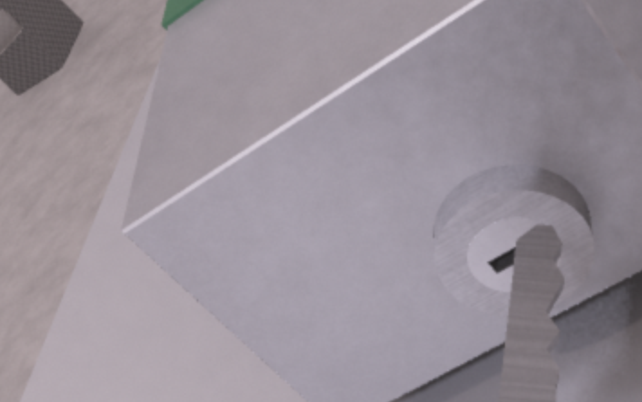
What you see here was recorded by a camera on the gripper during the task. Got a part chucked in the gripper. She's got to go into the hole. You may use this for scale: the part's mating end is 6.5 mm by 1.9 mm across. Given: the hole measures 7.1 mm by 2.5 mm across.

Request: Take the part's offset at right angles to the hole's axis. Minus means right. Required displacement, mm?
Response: 4.1 mm

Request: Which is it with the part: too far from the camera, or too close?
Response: Too close to the camera, 9.2 mm.

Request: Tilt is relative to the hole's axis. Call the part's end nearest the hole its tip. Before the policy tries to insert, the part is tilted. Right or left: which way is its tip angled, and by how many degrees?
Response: Right, 8 degrees

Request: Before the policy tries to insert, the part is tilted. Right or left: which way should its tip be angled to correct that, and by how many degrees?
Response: Left, 8 degrees

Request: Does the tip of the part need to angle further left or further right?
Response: Further left

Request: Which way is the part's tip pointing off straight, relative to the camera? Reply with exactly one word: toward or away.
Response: toward

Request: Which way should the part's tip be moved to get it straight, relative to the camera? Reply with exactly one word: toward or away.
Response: away

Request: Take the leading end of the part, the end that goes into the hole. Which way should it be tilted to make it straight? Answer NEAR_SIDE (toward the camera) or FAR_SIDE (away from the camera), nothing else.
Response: FAR_SIDE

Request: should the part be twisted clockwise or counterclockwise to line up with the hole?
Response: counterclockwise
